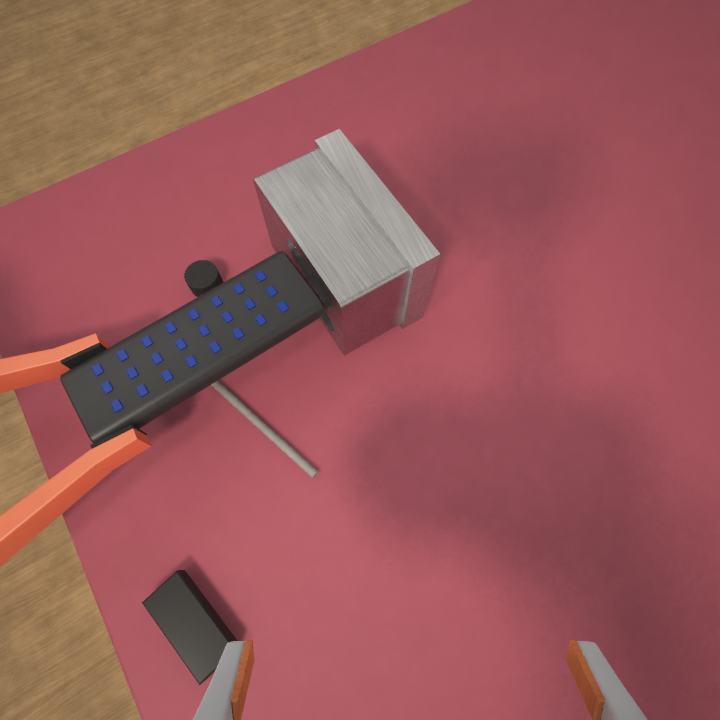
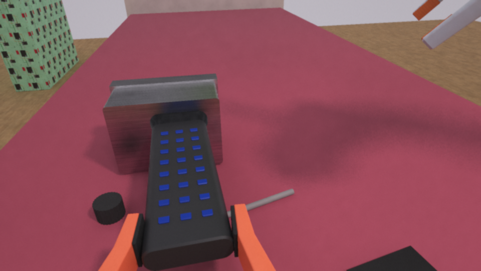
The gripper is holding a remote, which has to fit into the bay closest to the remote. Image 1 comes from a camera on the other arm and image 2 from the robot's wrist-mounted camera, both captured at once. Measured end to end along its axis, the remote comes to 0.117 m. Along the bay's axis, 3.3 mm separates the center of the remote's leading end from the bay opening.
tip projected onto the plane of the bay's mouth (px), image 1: [309, 278]
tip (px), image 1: [303, 281]
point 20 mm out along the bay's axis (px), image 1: [272, 293]
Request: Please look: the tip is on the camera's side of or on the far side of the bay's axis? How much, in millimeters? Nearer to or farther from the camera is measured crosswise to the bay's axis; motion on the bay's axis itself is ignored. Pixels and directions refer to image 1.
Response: far side, 4.1 mm
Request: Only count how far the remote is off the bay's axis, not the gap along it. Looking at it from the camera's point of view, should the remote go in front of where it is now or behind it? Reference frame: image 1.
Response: front
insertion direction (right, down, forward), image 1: [0.85, -0.49, 0.20]
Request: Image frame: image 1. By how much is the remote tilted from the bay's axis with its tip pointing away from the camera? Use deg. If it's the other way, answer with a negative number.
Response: 2
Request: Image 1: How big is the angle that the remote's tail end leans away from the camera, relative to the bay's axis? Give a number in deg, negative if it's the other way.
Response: -2
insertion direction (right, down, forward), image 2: [-0.16, -0.49, 0.86]
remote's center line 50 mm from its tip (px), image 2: [182, 167]
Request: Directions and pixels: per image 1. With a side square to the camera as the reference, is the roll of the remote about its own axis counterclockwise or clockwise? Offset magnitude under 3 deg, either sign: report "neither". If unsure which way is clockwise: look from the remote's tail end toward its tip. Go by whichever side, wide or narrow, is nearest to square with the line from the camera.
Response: counterclockwise
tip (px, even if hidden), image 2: [179, 129]
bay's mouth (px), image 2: [179, 122]
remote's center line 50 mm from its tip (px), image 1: [214, 334]
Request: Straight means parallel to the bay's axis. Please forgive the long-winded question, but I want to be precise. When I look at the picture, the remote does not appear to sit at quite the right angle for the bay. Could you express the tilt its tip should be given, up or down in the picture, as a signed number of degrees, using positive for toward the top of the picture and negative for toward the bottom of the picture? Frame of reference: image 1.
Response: -3°
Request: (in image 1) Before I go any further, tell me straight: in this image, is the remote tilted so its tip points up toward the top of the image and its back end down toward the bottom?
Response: Yes
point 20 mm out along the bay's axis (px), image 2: [178, 135]
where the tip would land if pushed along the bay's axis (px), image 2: [179, 127]
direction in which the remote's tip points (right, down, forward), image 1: [0.82, -0.53, 0.21]
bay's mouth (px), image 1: [308, 274]
